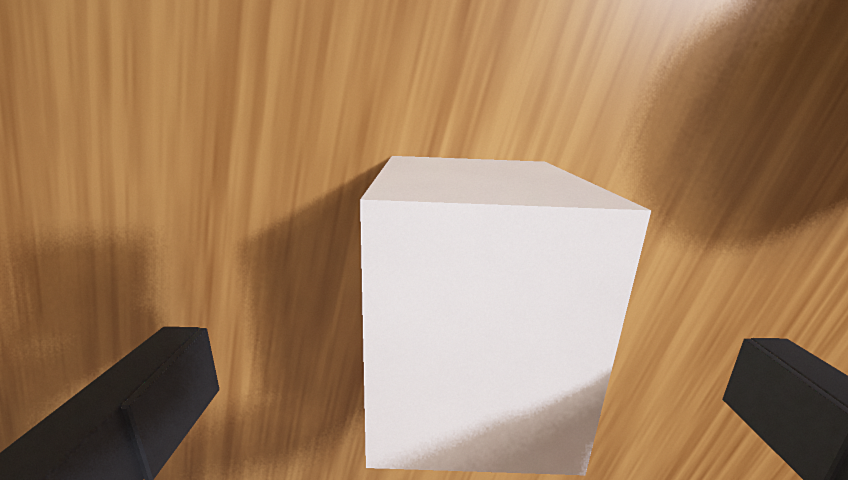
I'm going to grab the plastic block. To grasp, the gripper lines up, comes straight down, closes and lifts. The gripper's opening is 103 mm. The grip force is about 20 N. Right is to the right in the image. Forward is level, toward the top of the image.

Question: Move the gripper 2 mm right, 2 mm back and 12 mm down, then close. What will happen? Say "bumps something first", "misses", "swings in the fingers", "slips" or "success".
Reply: success

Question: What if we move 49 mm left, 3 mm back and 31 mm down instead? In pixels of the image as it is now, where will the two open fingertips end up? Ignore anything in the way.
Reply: [103, 295] and [469, 302]

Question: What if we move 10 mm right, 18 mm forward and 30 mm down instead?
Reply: [300, 228] and [700, 236]

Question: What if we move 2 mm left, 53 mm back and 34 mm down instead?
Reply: [293, 428] and [604, 434]

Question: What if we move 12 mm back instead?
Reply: [225, 407] and [715, 416]

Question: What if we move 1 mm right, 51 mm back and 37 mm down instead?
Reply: [303, 416] and [607, 422]

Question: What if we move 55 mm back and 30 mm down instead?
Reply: [295, 442] and [613, 448]

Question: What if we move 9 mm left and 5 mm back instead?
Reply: [175, 377] and [680, 387]
